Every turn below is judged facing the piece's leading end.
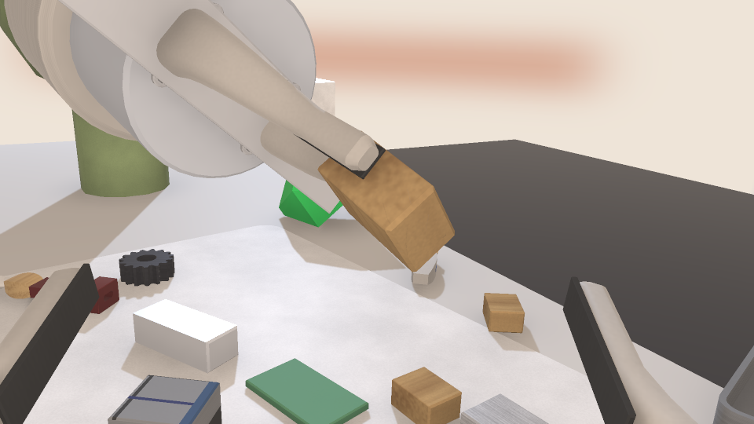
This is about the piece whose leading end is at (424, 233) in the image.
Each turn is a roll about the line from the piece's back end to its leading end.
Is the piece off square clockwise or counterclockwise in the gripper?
clockwise
